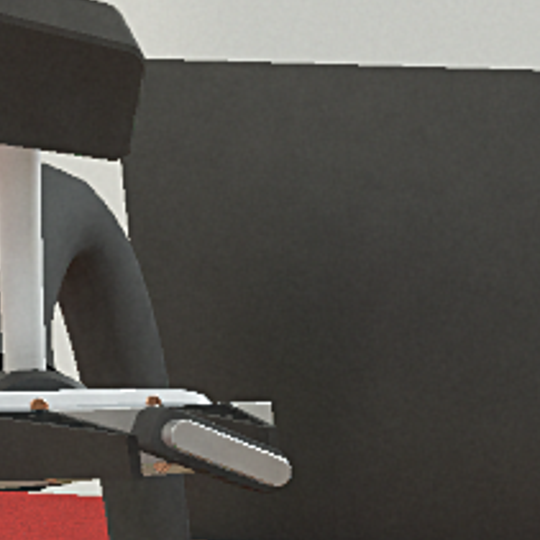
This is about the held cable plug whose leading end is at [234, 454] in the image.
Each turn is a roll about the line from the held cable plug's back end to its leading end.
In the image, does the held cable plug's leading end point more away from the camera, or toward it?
toward

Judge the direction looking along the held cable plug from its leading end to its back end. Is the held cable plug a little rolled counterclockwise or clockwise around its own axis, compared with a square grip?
clockwise

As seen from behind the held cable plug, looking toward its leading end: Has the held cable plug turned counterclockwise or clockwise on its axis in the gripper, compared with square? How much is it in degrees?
counterclockwise, 25.5 degrees

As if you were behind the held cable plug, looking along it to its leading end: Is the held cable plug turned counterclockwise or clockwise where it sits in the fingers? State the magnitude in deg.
counterclockwise, 25.5 degrees

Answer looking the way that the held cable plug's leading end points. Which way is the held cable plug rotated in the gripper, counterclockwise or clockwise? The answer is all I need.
counterclockwise
